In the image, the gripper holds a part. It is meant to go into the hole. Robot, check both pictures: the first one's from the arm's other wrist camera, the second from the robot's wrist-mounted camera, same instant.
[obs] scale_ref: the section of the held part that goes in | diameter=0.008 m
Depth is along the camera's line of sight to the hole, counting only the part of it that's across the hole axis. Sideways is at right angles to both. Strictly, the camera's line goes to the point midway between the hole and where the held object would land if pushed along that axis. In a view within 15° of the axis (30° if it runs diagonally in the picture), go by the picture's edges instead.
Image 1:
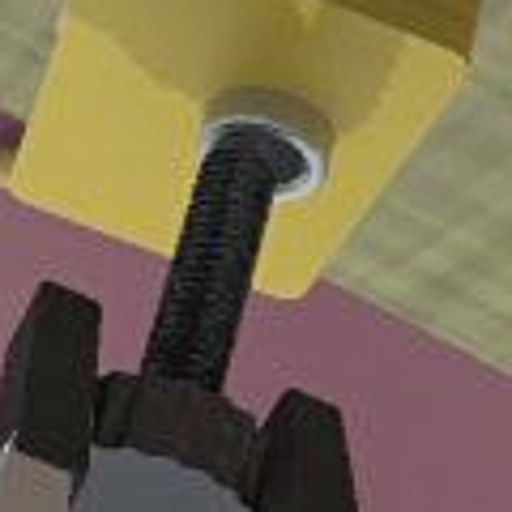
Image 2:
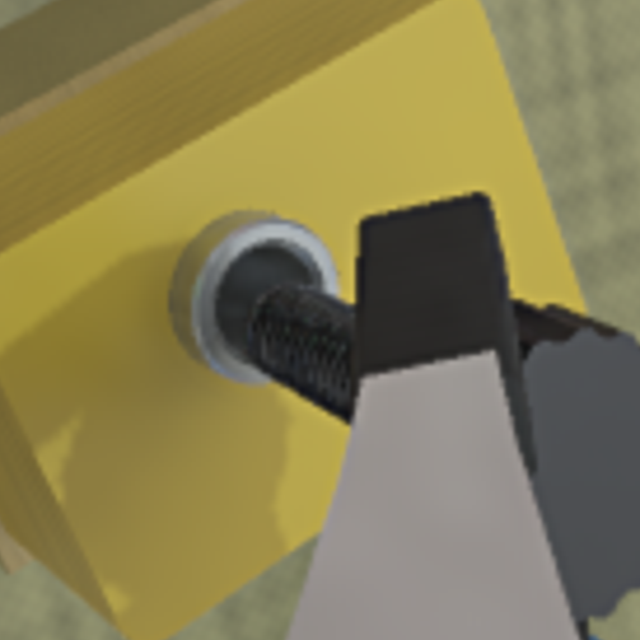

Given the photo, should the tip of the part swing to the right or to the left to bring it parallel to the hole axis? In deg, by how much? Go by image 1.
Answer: right, 0.7°
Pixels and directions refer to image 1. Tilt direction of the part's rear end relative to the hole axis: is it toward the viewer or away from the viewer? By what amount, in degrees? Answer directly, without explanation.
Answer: toward, 2.8°
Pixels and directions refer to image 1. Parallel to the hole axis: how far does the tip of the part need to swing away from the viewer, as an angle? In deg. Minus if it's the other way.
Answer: -2.8
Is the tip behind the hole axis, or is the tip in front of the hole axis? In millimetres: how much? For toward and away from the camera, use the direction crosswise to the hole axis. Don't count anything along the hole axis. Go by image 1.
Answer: in front, 0.6 mm
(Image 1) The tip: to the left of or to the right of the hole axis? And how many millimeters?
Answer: left, 1.7 mm
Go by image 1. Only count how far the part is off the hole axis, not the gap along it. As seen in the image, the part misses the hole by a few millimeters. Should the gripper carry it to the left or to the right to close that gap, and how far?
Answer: To the right, 1.7 mm
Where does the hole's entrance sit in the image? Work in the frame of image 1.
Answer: (260,162)
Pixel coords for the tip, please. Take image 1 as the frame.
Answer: (240,169)
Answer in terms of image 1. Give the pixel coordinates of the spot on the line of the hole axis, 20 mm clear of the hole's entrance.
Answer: (210,332)
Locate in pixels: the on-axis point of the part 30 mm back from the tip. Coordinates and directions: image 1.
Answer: (166,431)
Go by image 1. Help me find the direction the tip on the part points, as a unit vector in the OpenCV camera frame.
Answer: [0.24, -0.80, 0.55]
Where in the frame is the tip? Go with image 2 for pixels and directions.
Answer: (285,328)
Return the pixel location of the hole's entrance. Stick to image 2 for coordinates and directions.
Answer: (269,303)
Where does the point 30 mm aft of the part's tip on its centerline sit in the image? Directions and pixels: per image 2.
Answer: (505,446)
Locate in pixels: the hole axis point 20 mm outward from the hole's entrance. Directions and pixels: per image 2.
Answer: (413,365)
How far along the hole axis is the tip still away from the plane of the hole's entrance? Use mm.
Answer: 1.8 mm
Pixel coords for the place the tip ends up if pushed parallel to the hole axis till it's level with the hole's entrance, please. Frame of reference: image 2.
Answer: (274,323)
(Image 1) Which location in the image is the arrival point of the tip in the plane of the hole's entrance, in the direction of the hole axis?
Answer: (244,154)
